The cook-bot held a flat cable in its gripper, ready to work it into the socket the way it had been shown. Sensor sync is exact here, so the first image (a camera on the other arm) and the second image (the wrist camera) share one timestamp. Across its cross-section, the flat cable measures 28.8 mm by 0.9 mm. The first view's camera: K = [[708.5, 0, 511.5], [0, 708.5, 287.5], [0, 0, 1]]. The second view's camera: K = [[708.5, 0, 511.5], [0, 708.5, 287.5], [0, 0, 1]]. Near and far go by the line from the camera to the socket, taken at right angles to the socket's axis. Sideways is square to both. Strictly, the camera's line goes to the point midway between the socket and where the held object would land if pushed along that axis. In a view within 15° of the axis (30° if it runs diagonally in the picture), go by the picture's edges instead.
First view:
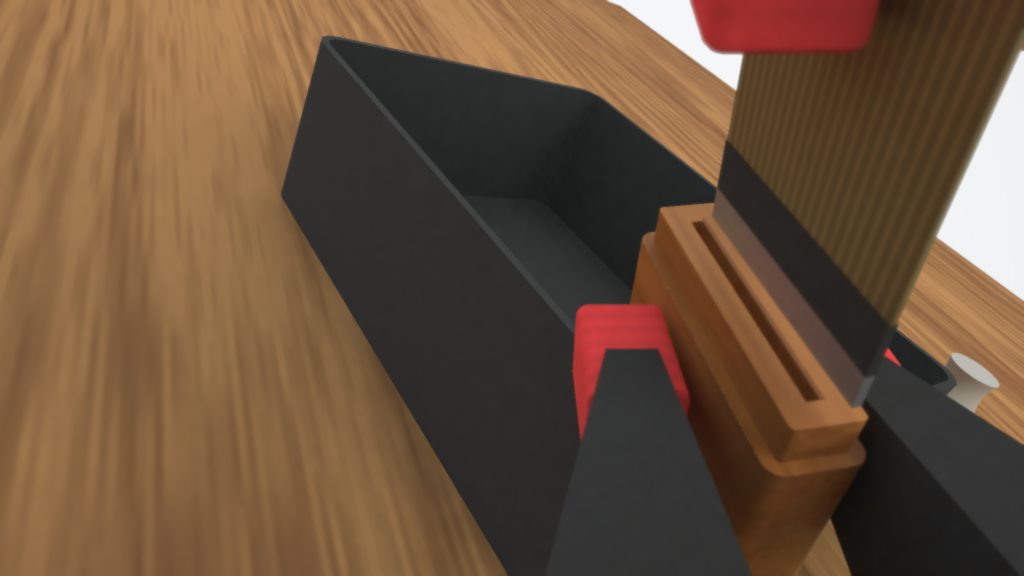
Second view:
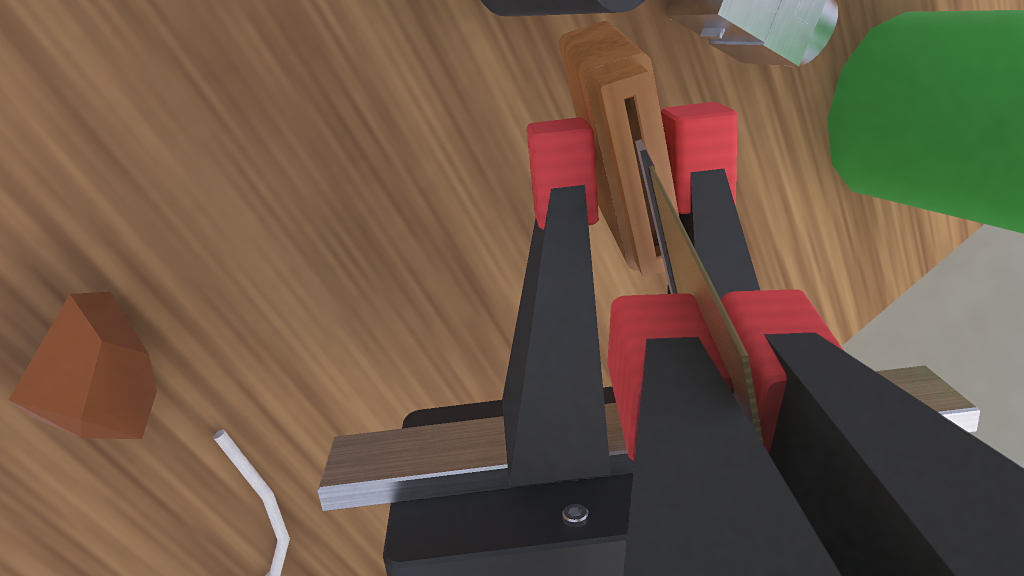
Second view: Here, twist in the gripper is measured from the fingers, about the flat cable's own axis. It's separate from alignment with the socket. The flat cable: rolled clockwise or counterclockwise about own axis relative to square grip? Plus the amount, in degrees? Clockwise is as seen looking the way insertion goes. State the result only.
16 deg counterclockwise
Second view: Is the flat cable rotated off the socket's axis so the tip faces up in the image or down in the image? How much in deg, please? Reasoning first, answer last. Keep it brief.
Tip at (656, 220)
10 mm back along its center line: (669, 250)
If it were straight, that would be at (674, 248)
The difference has a component of 1.5 px down in the image
At about 5.88 px/mm, that's 1.5 / 5.88 = 0.3 mm
Its tail end leans asin(0.3 / 10) = 2° that way, so its tip points up in the image
Answer: 2 deg up
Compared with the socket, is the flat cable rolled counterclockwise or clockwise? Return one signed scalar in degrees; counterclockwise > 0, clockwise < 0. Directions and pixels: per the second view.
+2
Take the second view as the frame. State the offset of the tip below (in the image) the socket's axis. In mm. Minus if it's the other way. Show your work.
Tip at (656, 220), socket at (646, 182)
Gap along the axis ≈ 4.3 mm
Pushed straight in, it lands at (649, 209)
Its miss has a component of 26.7 px down in the image
Scale that way ≈ 5.56 px/mm
Offset = 26.7 / 5.56 = 4.8 mm
Answer: +4.8
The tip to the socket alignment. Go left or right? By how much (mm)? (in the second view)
1.0 mm left
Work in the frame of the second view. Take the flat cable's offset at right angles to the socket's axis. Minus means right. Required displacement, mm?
1.0 mm
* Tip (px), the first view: (775, 297)
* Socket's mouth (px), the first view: (747, 296)
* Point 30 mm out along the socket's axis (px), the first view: (837, 24)
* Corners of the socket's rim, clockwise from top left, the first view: (691, 219), (702, 218), (821, 397), (806, 399)
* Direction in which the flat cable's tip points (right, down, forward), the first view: [0.04, 0.74, 0.67]
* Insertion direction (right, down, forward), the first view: [-0.03, 0.75, 0.66]
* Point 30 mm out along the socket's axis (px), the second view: (707, 272)
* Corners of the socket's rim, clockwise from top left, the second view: (624, 99), (634, 96), (665, 255), (656, 257)
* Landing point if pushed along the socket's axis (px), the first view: (764, 327)
